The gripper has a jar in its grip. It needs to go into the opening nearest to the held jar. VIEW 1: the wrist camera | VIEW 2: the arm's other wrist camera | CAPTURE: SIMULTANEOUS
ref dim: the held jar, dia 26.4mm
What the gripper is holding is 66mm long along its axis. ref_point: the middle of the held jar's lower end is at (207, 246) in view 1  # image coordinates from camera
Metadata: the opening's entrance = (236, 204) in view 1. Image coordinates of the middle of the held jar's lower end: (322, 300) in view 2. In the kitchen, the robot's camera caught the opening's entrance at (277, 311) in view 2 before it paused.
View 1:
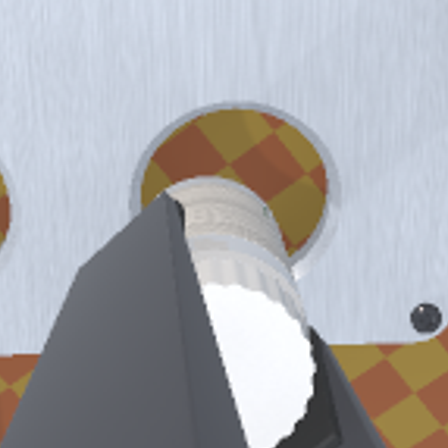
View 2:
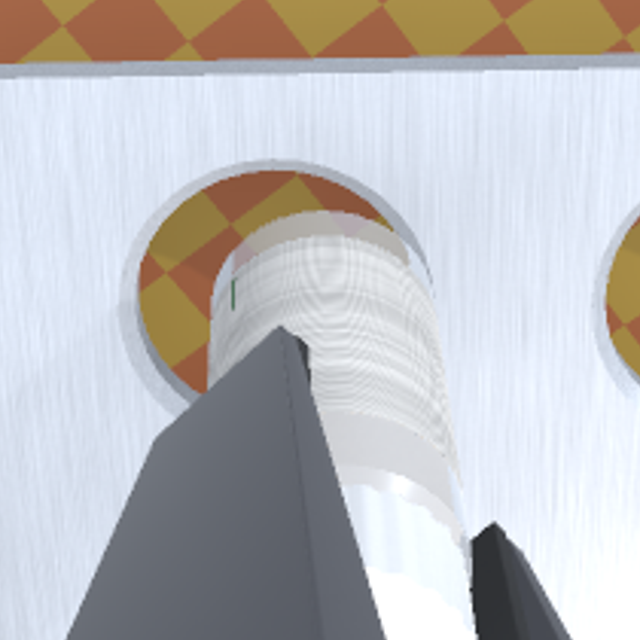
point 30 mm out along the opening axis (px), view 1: (245, 272)
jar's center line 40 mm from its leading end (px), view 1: (213, 314)
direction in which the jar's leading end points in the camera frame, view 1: [-0.05, -0.26, 0.96]
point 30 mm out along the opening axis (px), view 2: (275, 414)
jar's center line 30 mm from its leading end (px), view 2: (330, 445)
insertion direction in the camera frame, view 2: [-0.06, -0.43, 0.90]
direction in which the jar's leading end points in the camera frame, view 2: [-0.06, -0.57, 0.82]
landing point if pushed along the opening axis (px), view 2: (321, 275)
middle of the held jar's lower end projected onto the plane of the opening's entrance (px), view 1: (206, 228)
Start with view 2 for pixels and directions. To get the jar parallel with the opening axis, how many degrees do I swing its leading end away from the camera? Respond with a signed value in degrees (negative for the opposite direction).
+8.9
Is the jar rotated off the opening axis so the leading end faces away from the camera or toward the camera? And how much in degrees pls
toward, 8.9°
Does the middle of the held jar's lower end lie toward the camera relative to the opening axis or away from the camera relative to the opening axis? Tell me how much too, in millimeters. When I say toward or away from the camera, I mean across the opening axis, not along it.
toward, 4.7 mm
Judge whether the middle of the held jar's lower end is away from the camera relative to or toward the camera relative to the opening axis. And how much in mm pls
toward, 4.7 mm
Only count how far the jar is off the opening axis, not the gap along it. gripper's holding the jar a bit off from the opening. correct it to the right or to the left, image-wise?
to the left
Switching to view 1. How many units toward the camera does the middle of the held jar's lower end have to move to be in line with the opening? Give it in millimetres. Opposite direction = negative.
+4.2
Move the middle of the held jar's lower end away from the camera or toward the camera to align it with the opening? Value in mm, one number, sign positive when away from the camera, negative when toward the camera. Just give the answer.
-4.2
